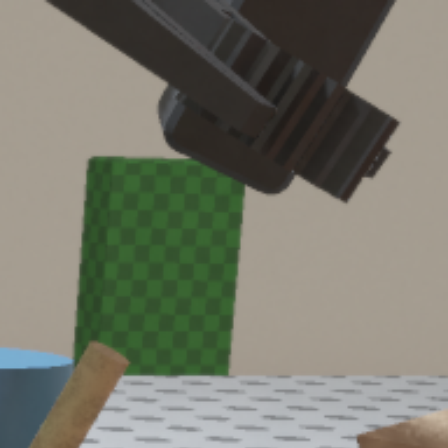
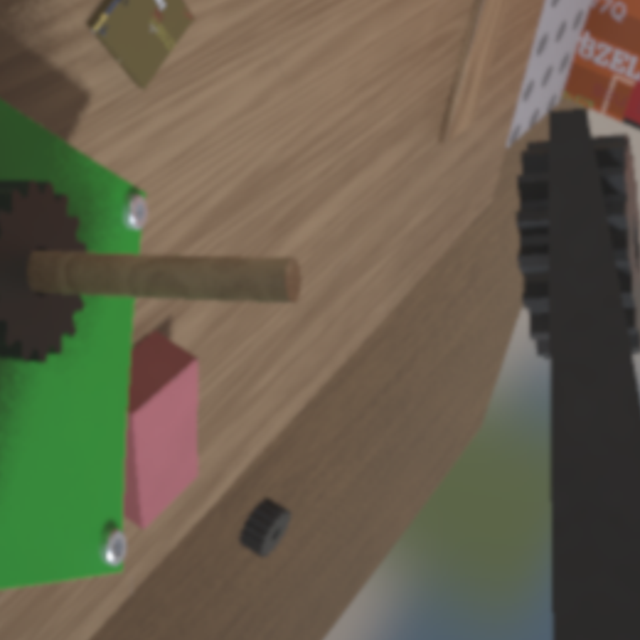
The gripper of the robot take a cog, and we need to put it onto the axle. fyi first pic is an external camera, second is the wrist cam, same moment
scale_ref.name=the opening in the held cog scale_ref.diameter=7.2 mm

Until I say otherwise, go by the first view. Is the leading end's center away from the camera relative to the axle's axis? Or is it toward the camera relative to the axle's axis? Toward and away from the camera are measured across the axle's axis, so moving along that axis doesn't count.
away

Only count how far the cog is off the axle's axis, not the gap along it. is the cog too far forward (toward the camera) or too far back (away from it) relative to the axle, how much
too far back, 3.2 mm

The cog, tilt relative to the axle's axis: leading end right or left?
left

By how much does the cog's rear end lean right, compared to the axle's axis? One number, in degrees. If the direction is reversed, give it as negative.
2

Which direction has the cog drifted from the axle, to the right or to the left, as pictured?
It has drifted to the right.

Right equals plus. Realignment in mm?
-3.6 mm

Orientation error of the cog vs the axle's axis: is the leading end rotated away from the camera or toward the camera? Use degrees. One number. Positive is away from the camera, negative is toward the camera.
-5

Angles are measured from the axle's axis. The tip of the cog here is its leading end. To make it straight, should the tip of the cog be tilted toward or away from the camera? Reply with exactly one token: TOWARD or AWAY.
AWAY
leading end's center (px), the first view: [260, 150]
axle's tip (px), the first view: [109, 352]
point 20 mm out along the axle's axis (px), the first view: [186, 222]
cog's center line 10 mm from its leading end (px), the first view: [304, 83]
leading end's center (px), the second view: [537, 250]
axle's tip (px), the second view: [293, 280]
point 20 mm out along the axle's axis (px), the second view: [443, 281]
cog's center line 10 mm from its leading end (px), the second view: [619, 244]
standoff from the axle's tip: 32.3 mm
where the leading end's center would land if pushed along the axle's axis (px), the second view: [285, 251]
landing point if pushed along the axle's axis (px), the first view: [135, 361]

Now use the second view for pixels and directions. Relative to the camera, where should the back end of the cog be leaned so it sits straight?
Away from the camera

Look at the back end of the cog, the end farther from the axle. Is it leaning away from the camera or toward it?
Toward it
